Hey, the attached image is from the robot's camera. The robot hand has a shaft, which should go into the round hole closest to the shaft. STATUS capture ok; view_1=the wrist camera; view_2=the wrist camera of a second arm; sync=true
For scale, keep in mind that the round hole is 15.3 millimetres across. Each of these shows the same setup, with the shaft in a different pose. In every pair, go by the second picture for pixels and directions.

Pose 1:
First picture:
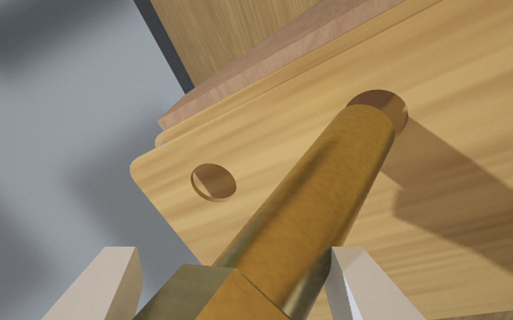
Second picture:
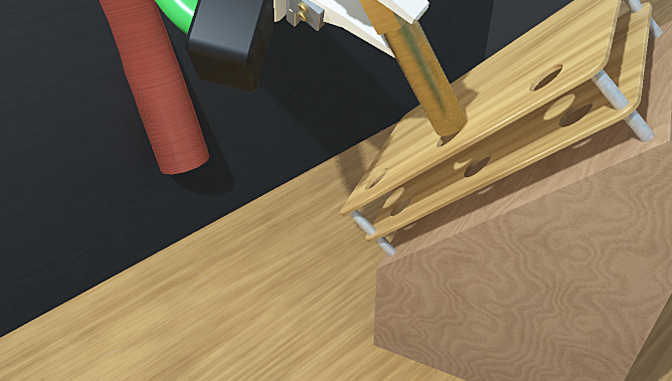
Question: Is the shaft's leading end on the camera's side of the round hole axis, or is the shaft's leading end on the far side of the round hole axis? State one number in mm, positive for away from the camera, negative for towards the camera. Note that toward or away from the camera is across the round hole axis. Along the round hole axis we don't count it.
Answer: -2
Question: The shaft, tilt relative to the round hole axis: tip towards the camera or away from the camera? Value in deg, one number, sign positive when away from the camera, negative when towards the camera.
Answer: +17
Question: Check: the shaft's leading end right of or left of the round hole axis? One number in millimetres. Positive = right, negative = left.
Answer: +3
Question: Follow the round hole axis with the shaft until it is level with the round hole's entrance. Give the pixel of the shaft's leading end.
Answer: [456, 130]

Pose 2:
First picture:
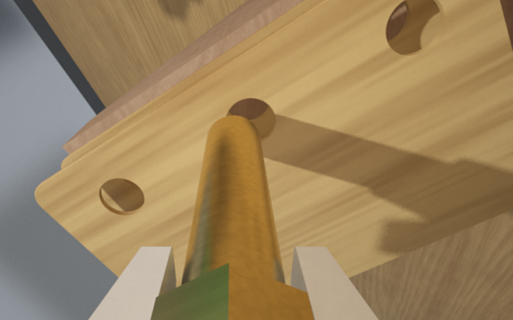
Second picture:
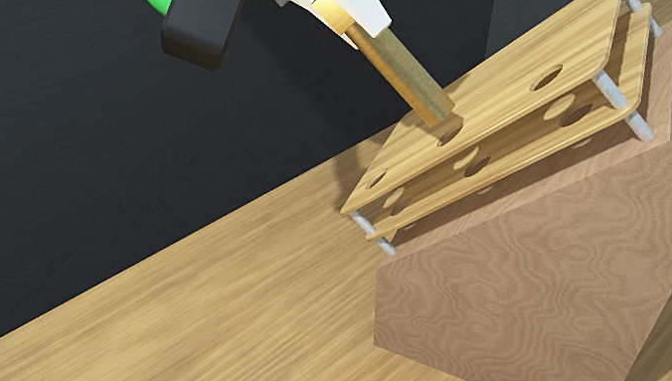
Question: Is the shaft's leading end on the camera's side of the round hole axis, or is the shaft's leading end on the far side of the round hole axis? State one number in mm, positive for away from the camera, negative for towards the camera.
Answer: -4
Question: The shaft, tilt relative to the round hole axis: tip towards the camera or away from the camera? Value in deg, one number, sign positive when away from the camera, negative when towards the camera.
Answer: 0
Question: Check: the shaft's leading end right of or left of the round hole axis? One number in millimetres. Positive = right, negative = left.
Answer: +3
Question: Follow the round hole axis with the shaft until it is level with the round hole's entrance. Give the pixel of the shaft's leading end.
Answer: [457, 132]

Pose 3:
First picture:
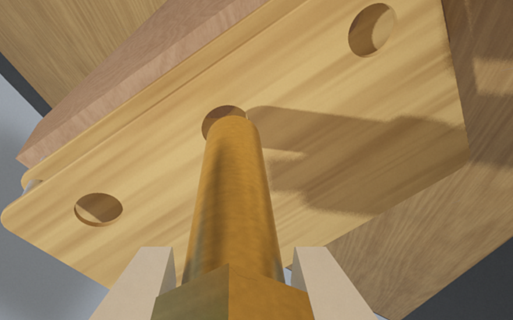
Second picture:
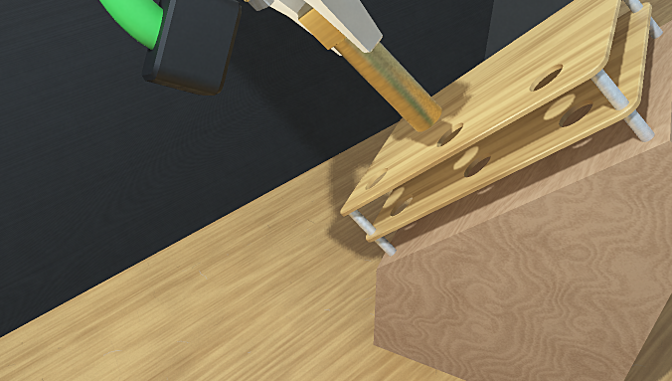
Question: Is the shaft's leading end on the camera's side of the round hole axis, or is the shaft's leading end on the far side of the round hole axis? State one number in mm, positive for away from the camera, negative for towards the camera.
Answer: -1
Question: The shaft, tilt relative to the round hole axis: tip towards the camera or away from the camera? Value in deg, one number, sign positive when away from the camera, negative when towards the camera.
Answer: +13
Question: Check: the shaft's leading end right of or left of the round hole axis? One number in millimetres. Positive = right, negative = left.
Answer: -2
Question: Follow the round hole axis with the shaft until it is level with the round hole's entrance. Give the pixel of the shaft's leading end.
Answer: [446, 138]

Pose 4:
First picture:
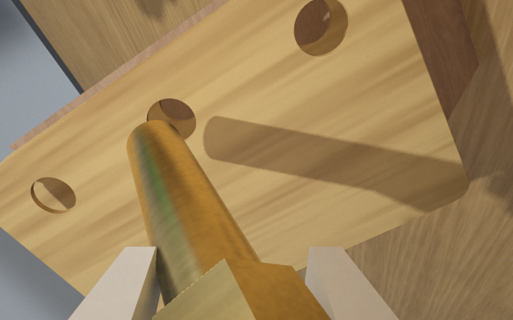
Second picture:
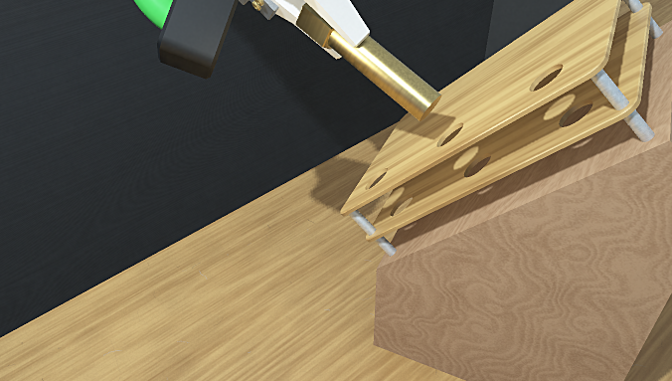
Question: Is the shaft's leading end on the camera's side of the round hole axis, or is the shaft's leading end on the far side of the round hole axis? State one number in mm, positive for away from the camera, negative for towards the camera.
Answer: -1
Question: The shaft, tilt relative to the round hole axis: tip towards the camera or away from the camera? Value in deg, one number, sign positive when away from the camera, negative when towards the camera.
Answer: -20
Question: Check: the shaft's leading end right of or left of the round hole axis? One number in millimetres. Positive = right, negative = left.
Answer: +1
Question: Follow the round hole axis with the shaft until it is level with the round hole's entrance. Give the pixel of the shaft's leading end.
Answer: [453, 133]
